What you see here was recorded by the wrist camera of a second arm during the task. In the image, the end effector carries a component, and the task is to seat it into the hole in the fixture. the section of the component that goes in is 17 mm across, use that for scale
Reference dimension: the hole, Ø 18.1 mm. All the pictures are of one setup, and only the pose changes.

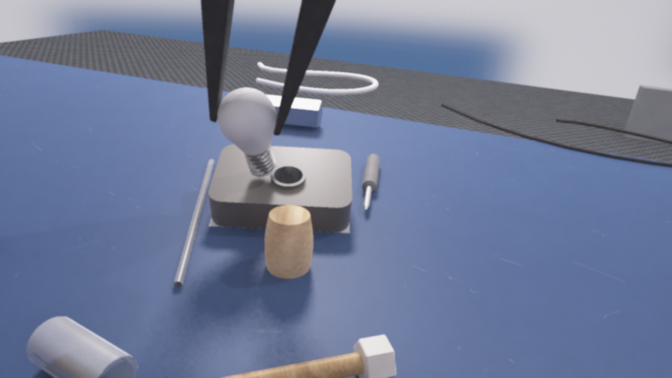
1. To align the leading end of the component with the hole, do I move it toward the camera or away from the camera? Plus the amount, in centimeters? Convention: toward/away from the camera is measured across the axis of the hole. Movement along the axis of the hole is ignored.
toward, 0.26 cm
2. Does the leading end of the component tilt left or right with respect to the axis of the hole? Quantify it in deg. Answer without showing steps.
right, 12°
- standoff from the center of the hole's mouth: 0.29 cm

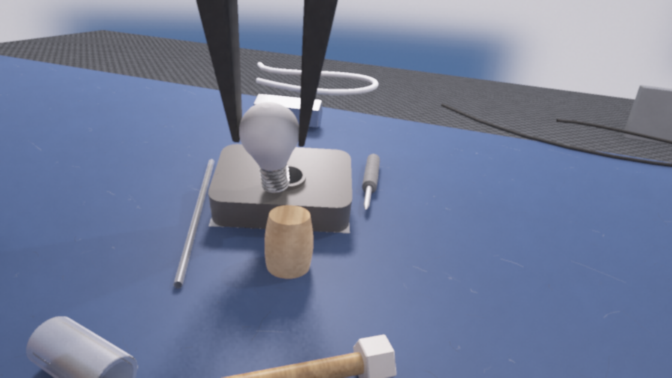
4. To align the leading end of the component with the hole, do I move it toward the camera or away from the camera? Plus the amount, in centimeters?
away, 1.05 cm
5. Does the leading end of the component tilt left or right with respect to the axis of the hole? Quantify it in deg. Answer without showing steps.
right, 4°
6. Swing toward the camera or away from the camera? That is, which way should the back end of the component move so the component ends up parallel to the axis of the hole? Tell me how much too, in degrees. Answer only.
toward, 1°
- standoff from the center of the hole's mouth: 0.07 cm

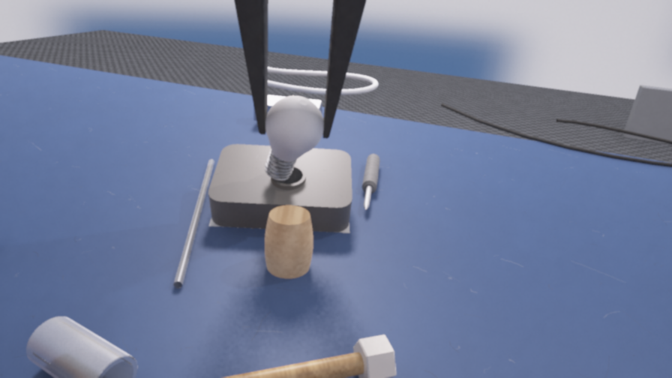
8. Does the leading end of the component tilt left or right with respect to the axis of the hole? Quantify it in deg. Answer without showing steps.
left, 16°
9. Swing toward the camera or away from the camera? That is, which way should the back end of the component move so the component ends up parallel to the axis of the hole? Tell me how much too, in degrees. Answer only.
away, 5°
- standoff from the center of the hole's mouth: 0.24 cm

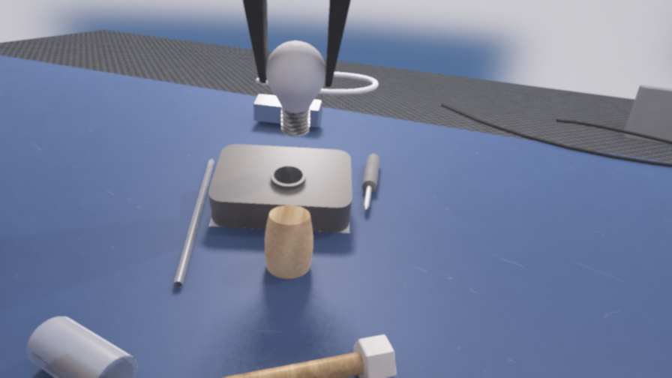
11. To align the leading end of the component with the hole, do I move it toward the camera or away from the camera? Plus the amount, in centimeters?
toward, 0.91 cm
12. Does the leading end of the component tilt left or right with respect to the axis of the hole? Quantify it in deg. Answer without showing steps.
0°
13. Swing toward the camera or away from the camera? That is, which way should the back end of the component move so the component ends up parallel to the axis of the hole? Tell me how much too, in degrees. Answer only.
0°
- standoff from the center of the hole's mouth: 2.72 cm
